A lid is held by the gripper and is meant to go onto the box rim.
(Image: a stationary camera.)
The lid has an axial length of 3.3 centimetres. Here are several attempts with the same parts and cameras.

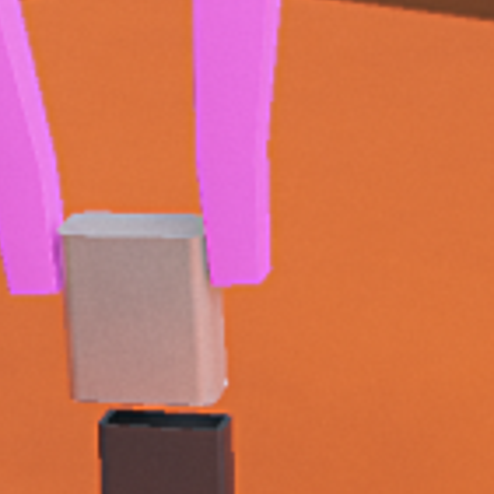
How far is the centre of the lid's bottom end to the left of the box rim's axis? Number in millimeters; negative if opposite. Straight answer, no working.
3.1

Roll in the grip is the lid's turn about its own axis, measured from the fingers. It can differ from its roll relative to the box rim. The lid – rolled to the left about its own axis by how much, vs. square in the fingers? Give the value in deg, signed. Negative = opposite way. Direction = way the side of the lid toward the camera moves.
0

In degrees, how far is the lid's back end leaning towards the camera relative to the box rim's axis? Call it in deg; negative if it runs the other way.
2

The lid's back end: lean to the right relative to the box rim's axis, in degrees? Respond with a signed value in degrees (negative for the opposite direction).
-1

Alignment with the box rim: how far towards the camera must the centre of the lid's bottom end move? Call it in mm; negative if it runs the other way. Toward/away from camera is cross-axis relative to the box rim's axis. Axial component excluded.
-2.5

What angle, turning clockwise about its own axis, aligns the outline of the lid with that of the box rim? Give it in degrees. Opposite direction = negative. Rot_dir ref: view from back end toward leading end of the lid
0

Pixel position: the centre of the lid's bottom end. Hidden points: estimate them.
(147, 391)

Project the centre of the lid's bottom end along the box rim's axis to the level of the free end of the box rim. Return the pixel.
(149, 424)

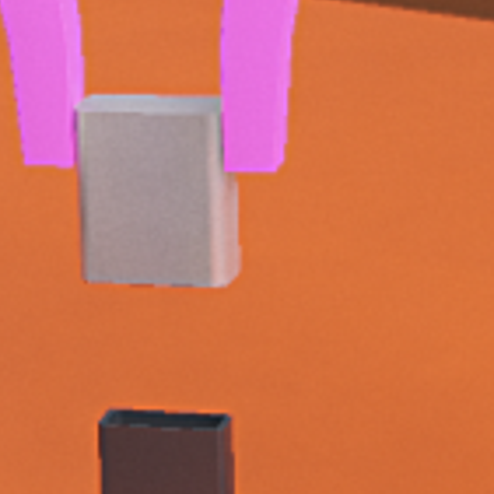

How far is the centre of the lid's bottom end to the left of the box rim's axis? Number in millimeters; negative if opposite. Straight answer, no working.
0.0

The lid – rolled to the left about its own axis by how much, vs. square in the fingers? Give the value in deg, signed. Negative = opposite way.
0

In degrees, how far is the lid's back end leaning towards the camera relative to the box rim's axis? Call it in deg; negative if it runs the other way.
0

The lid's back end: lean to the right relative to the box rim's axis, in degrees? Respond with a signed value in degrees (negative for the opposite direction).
0

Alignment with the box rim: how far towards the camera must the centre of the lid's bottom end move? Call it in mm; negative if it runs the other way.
0.0

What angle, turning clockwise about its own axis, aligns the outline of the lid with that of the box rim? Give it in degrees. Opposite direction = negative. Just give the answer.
0

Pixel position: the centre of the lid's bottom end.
(160, 275)

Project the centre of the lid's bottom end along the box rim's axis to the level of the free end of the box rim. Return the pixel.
(165, 419)
